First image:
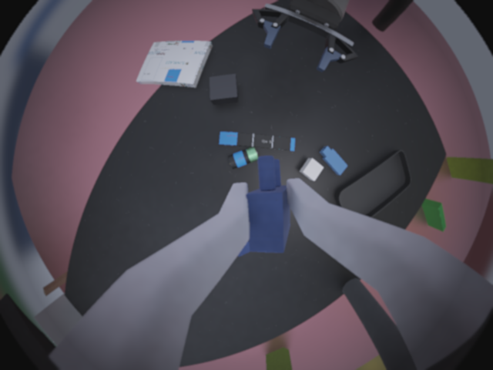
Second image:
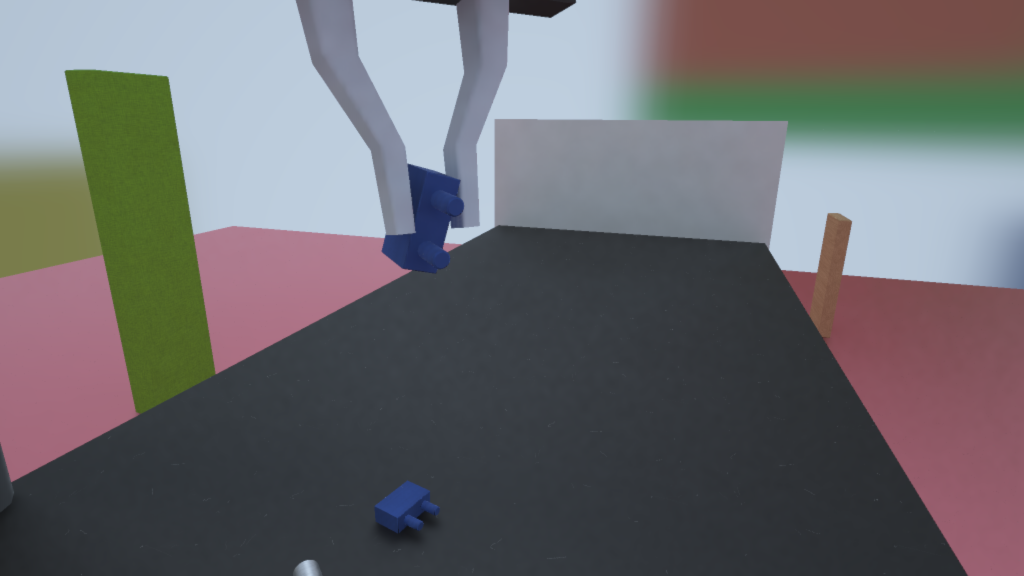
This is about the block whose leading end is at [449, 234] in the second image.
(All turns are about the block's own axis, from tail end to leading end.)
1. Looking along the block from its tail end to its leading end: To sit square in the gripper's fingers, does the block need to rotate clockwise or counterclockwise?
clockwise

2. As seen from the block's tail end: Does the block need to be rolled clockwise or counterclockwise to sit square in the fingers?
clockwise

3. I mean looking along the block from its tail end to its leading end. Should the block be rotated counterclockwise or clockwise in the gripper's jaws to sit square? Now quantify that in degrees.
clockwise, 16°

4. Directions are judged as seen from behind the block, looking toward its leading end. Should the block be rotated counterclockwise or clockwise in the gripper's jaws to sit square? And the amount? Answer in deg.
clockwise, 16°
